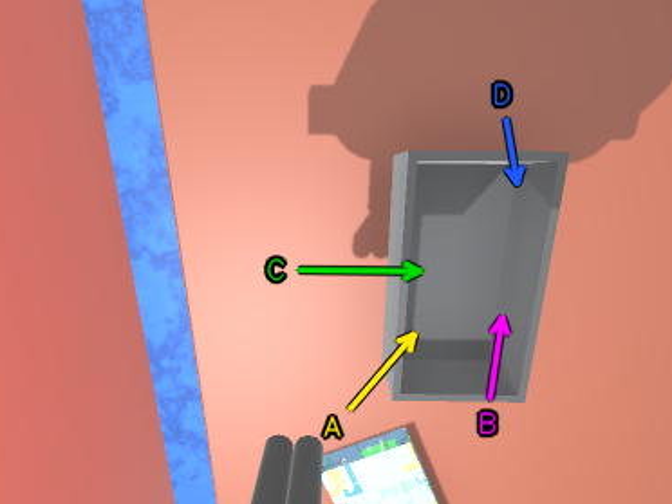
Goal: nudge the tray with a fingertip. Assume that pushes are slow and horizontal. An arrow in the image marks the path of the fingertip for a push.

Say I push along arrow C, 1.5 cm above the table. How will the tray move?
It slides along with almost no turn.
